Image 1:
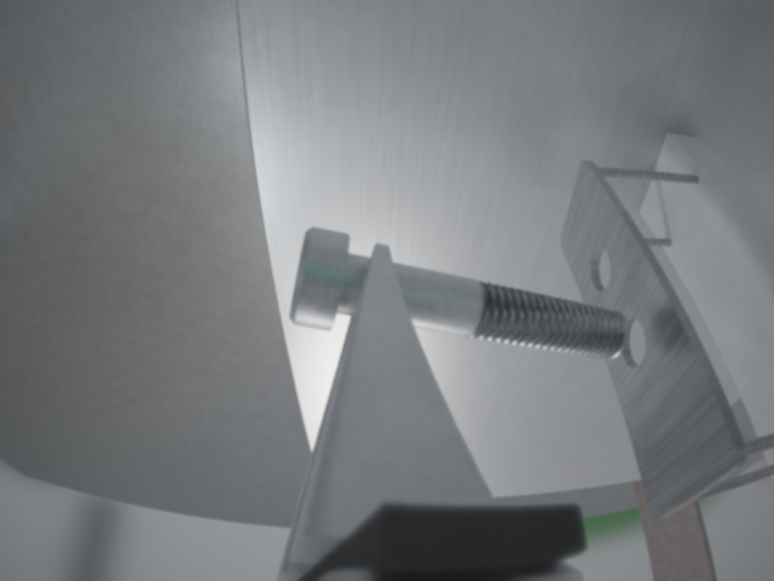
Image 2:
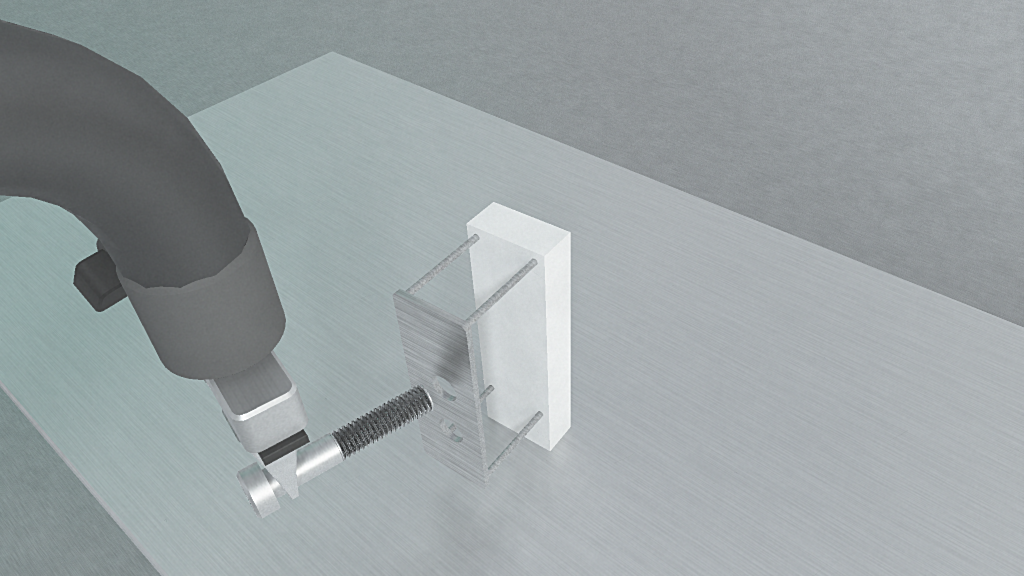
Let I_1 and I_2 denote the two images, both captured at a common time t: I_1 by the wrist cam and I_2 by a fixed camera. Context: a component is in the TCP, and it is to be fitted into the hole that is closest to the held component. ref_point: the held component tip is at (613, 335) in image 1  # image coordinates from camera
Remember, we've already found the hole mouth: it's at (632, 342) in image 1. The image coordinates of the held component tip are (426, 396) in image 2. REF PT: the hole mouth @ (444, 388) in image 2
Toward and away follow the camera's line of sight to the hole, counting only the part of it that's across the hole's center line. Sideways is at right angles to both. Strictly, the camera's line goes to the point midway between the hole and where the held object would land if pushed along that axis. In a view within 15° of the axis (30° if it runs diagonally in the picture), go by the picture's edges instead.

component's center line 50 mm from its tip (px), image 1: (508, 315)
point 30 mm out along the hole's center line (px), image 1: (568, 347)
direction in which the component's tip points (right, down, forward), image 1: [0.96, 0.19, 0.20]
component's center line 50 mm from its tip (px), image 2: (357, 435)
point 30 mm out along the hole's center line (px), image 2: (413, 418)
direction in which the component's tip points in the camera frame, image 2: [0.81, -0.42, 0.41]
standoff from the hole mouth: 11.4 mm
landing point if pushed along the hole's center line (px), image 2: (437, 385)
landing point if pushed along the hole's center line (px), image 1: (636, 333)
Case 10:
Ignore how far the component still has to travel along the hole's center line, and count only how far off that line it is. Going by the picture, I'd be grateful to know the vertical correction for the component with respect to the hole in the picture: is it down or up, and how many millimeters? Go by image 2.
Down, 4.2 mm
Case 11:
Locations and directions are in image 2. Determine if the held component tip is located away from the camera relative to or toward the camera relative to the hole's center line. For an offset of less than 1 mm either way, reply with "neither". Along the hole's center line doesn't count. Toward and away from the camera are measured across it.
away
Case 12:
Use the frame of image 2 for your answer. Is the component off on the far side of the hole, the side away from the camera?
Yes
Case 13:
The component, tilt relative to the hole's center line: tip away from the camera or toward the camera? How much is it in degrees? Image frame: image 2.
toward, 10°
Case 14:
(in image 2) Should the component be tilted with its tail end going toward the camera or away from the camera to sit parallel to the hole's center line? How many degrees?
toward, 10°
